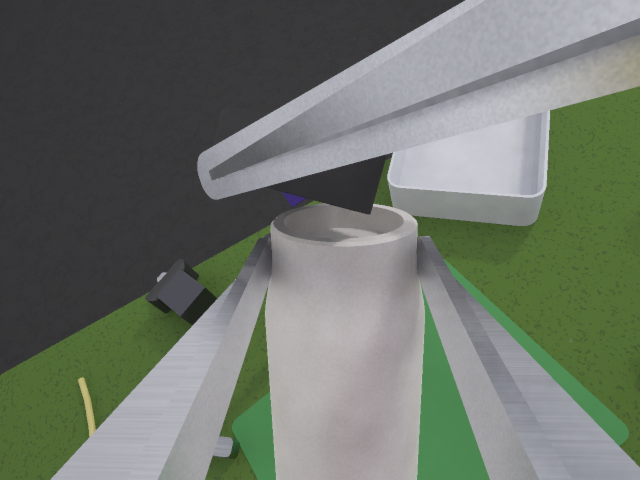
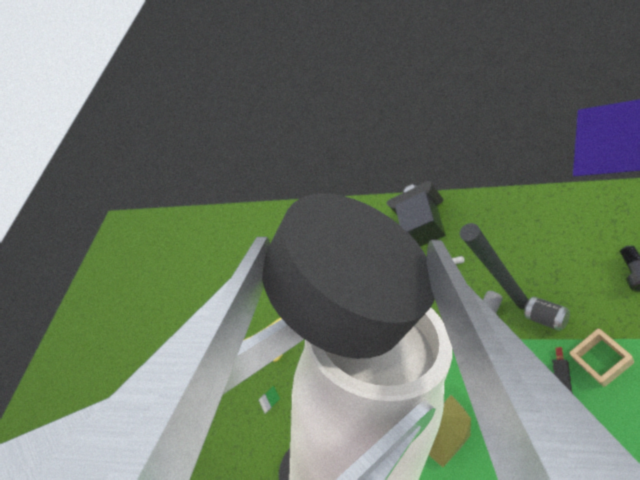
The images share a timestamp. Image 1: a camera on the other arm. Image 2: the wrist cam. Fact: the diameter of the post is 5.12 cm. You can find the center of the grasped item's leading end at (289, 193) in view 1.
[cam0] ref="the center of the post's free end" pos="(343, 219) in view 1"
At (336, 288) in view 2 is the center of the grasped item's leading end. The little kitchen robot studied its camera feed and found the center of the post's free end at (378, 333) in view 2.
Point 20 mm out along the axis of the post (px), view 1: (342, 162)
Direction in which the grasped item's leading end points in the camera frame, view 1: [-0.26, 0.96, 0.07]
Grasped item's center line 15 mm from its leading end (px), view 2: (355, 260)
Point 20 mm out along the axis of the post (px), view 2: (386, 292)
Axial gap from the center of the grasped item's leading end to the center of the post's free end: 10.7 mm
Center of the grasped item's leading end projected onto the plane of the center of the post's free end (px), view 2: (334, 309)
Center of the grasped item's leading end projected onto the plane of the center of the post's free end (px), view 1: (291, 223)
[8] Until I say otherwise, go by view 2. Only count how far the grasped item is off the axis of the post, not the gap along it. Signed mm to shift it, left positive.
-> -17.0 mm
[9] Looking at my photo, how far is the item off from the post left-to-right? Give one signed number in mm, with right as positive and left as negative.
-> -17.0 mm
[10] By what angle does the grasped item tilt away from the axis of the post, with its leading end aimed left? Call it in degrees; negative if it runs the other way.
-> 21.2
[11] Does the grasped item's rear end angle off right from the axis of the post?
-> Yes
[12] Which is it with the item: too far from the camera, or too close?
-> Too far from the camera, 7.5 mm.
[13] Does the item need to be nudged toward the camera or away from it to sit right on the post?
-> Toward it
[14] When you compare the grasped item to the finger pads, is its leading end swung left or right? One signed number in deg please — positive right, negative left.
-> -25.6
